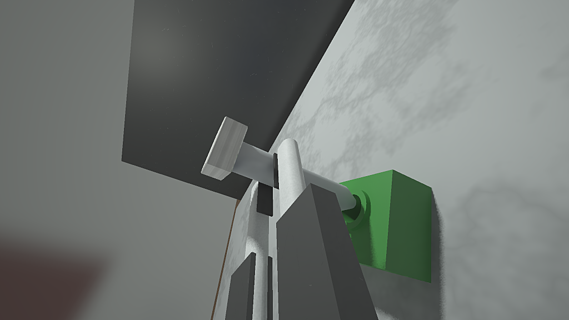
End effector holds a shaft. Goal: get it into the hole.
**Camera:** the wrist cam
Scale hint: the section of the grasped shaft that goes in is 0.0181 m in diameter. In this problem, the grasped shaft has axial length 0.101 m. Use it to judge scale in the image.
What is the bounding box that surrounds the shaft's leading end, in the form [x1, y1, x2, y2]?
[348, 198, 356, 208]
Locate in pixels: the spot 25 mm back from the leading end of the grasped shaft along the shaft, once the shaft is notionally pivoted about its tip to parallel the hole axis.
[322, 191]
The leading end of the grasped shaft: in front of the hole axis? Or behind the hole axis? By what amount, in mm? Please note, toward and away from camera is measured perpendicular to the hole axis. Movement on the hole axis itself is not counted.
1.9 mm in front
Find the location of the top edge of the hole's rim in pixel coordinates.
[355, 194]
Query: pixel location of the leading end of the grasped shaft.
[352, 203]
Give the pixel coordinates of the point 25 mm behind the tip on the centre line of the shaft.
[323, 191]
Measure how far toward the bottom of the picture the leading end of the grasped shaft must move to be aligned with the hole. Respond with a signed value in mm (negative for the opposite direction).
3.6
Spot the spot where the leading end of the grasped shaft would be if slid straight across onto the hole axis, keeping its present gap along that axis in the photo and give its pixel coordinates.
[349, 207]
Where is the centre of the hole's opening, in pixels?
[351, 208]
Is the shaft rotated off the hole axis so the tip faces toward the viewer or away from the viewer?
Away
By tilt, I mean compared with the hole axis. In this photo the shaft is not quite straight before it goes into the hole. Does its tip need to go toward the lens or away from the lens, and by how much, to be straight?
Toward the lens, 3°
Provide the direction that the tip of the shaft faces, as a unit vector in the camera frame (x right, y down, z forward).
[0.87, 0.37, 0.32]
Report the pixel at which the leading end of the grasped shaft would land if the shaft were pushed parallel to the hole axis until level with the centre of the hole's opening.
[354, 204]
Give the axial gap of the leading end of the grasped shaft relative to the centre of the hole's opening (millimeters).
1.7
